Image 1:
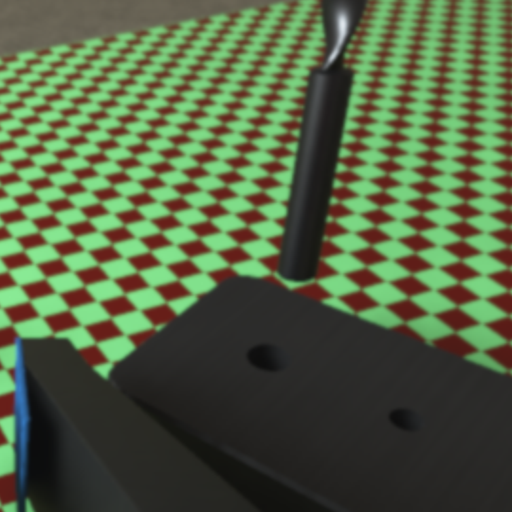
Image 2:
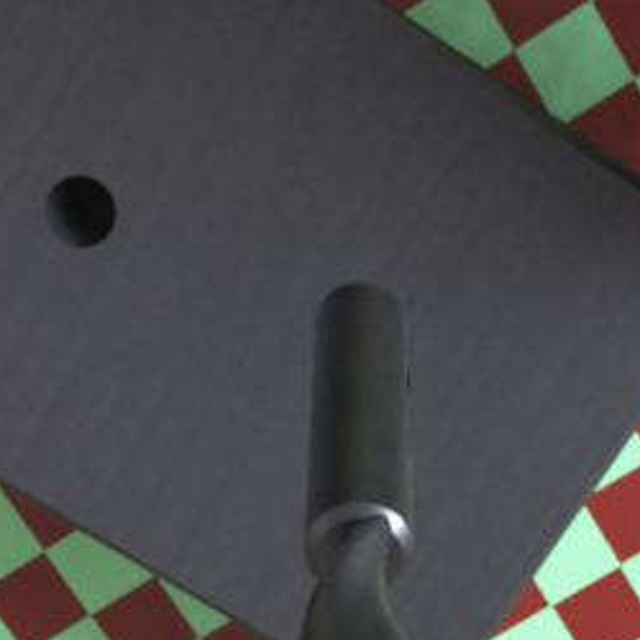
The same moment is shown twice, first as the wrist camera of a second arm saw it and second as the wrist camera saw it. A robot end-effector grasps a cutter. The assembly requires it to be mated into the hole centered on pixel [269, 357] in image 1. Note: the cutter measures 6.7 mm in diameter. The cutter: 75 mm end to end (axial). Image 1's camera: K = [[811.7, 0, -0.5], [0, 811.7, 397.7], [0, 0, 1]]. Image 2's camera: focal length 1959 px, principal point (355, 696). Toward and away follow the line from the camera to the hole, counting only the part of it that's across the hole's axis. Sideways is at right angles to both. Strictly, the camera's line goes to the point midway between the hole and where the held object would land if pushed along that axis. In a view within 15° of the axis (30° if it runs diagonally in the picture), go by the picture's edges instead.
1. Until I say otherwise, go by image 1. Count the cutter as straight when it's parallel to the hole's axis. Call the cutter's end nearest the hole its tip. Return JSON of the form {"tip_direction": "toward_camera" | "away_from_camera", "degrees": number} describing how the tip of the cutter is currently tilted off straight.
{"tip_direction": "toward_camera", "degrees": 14}
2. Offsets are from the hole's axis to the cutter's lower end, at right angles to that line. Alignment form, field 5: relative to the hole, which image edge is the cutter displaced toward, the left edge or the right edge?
Right edge
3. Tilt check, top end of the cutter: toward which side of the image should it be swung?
Right
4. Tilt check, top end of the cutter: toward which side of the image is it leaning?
Left
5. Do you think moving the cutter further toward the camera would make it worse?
Yes
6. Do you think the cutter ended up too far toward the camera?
Yes
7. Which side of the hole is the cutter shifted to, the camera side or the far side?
The camera side, 10.6 mm.
